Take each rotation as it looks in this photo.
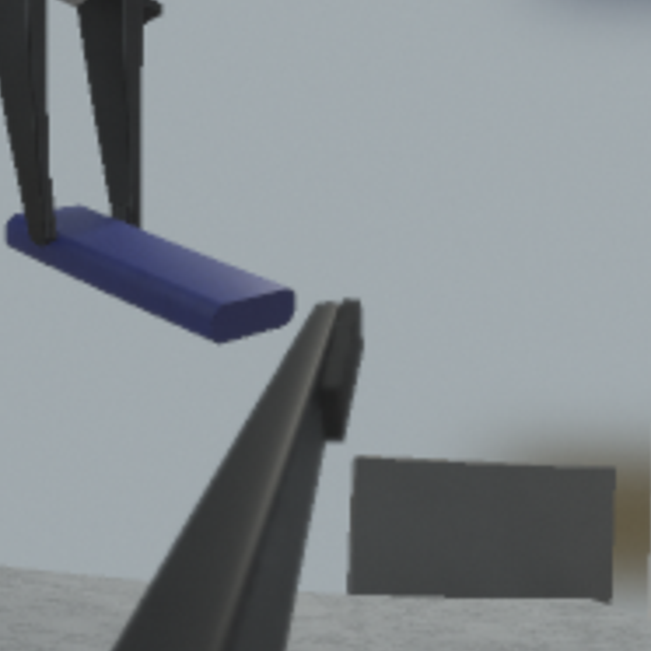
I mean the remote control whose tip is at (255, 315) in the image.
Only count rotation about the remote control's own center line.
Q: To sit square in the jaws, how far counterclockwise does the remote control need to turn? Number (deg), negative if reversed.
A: -20
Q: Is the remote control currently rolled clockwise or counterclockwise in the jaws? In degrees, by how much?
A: counterclockwise, 20°
